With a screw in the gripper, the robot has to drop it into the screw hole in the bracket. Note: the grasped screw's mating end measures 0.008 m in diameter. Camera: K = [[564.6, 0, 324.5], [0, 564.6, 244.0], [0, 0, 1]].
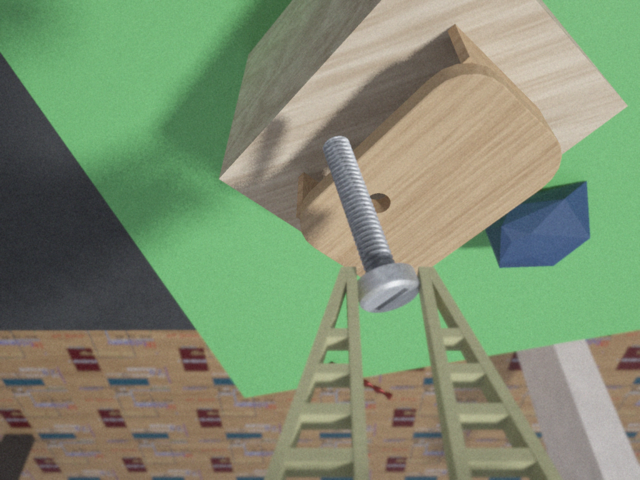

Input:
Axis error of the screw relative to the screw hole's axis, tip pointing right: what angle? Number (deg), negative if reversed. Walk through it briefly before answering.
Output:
Tip at (335, 144)
30 mm back along its center line: (366, 231)
If it were straight, that would be at (337, 211)
The difference has a component of 27.3 px right
At about 4.01 px/mm, that's 27.3 / 4.01 = 6.8 mm
Its rear end leans asin(6.8 / 30) = 13° that way, so its tip points left
Answer: -13
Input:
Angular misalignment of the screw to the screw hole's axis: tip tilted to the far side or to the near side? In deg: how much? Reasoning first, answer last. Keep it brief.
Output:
If it were straight, the screw would be seen about 32° from end-on
It's seen about 51° from end-on
Its rear end leans 51 - 32 = 19° to the far side, so its tip points to the near side
Answer: 19° to the near side
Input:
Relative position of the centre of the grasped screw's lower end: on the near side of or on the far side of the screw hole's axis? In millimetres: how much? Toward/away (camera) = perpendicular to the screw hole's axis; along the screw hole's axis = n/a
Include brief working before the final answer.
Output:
Tip at (335, 144), screw hole at (377, 203)
Gap along the axis ≈ 6.3 mm
Pushed straight in, it lands at (335, 133)
Its miss has a component of 73.3 px to the near side
Scale that way ≈ 2.71 px/mm
Offset = 73.3 / 2.71 = 27.0 mm
Answer: 27.0 mm to the near side
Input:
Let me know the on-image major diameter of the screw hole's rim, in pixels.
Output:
26
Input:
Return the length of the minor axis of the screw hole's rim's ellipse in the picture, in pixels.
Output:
20
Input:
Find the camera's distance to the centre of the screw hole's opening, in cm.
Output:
18.3 cm
